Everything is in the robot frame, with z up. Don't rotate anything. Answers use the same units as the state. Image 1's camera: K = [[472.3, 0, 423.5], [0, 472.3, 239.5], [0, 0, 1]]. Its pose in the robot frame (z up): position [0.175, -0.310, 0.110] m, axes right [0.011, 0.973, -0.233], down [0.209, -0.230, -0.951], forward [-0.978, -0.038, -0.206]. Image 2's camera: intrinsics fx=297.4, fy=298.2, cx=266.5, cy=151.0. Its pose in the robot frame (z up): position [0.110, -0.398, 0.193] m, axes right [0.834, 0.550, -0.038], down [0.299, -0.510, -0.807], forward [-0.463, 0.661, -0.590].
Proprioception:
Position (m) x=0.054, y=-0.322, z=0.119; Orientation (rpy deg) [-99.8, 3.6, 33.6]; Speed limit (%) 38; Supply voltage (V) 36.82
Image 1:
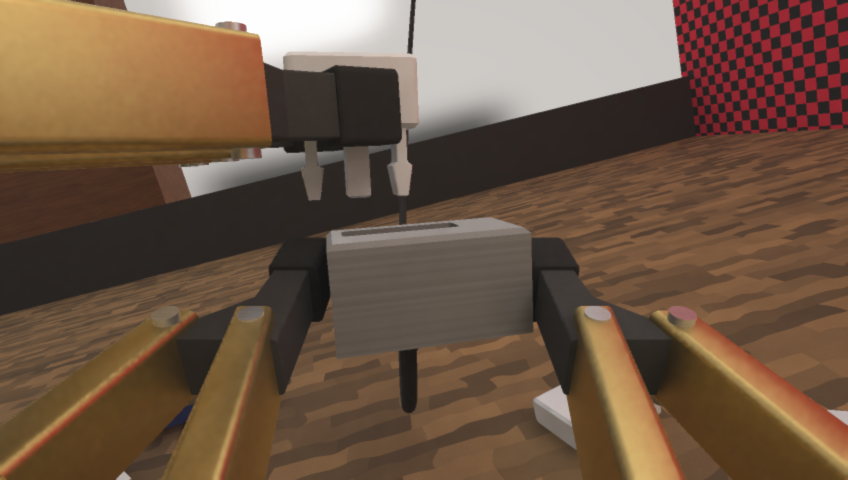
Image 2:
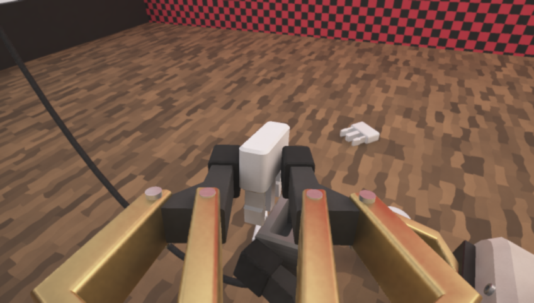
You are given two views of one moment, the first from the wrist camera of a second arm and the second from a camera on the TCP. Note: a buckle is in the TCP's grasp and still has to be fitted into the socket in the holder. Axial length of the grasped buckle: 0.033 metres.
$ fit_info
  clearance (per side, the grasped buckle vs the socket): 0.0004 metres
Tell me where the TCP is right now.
x=0.054, y=-0.322, z=0.119
